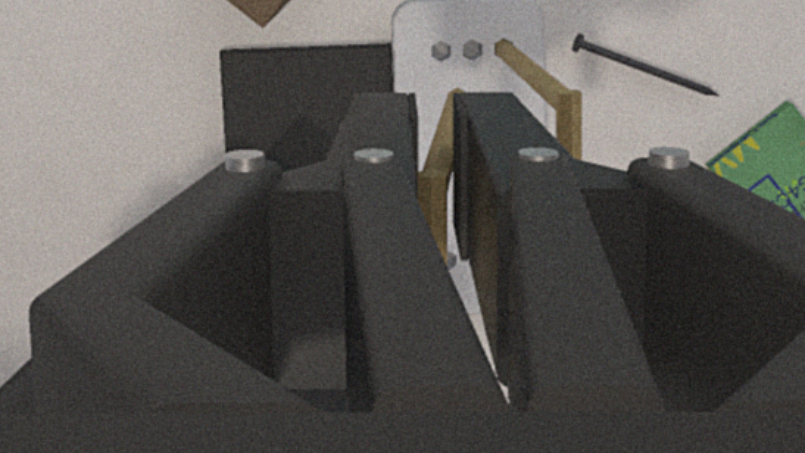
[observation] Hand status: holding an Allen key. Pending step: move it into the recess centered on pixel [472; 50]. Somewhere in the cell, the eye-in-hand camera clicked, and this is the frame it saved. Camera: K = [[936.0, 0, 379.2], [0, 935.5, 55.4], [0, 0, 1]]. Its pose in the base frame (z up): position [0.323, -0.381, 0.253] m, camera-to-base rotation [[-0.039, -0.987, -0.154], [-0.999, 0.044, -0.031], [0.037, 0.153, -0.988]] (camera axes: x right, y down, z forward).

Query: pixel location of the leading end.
(457, 97)

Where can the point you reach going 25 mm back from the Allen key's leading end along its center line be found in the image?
(451, 118)

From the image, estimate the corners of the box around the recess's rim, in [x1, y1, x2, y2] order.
[463, 40, 481, 60]

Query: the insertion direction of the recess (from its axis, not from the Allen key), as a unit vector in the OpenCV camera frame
[-0.04, -0.15, 0.99]

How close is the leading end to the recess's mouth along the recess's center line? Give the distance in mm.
Can't tell exactly from nearly end-on: roughly 7 to 33 mm. A look from the side would settle it.

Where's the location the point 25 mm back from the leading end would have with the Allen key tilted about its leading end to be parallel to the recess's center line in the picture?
(471, 120)

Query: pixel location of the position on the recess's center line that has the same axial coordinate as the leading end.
(486, 65)

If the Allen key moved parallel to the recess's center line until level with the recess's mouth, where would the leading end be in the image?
(446, 78)

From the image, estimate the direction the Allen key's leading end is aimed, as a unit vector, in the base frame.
[-0.02, -0.17, -0.99]

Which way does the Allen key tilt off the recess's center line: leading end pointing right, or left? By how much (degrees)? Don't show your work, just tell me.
10° right

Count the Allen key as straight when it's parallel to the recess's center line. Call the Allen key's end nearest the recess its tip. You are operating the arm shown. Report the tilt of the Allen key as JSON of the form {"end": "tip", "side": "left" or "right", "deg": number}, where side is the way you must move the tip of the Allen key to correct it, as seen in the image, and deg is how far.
{"end": "tip", "side": "left", "deg": 10}

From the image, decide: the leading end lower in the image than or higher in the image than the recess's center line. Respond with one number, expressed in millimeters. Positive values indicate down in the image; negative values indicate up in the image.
7.7

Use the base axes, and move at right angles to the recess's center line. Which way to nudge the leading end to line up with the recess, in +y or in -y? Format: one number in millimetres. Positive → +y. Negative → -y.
-7.2

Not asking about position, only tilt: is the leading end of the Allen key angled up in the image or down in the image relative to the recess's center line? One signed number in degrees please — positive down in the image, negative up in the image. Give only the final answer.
1

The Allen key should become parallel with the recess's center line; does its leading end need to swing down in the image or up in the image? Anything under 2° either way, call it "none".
none

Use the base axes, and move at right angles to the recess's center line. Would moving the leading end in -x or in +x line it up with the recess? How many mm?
7.4 mm +x

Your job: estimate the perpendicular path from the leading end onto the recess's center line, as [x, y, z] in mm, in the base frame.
[7.4, -7.2, 0.0]

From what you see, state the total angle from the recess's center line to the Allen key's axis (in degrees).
10
